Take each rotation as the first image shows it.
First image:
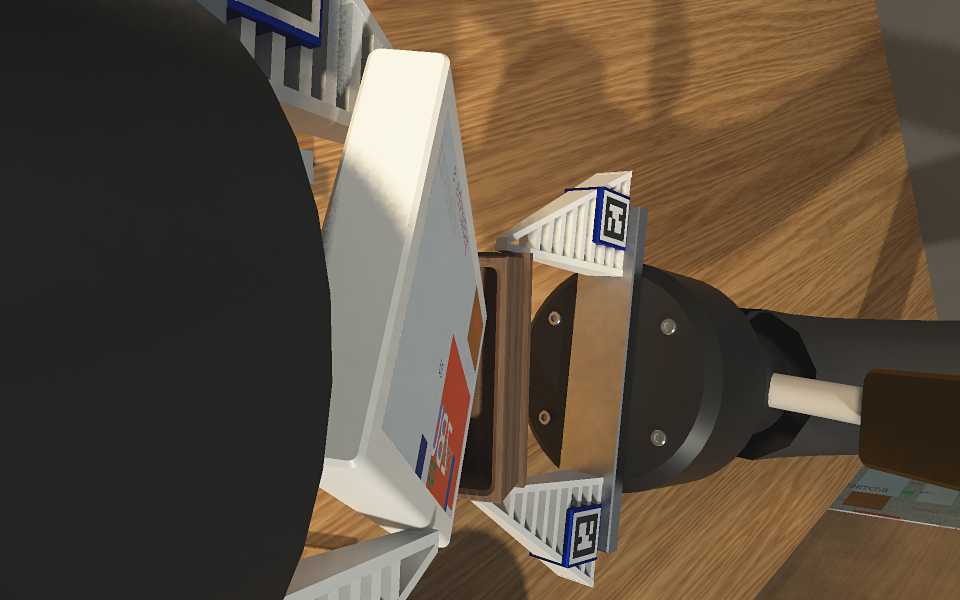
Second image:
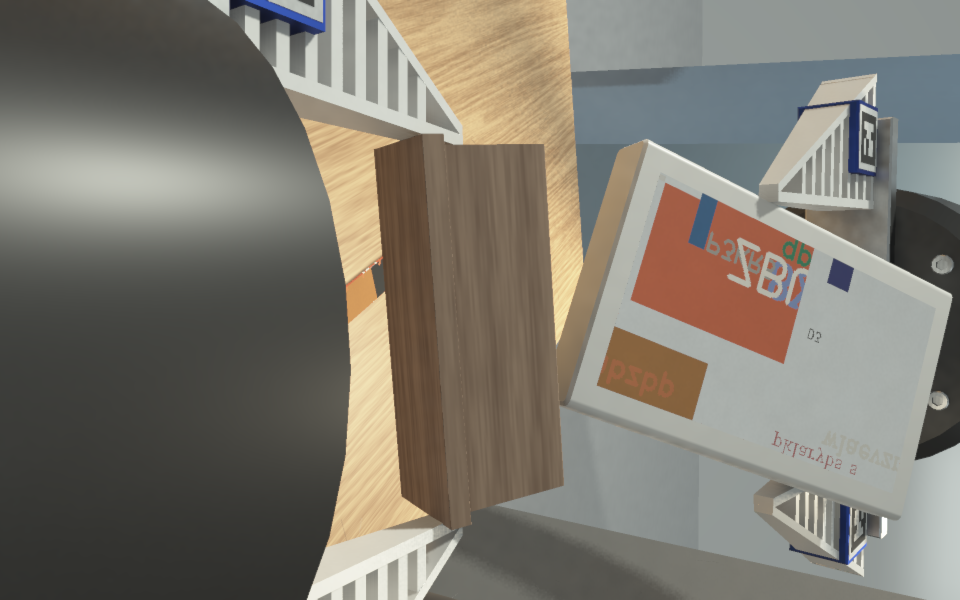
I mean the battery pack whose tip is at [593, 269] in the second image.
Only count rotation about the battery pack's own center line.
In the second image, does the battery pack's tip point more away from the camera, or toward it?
toward
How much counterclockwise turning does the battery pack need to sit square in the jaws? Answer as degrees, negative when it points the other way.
5
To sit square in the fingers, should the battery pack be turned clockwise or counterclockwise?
counterclockwise
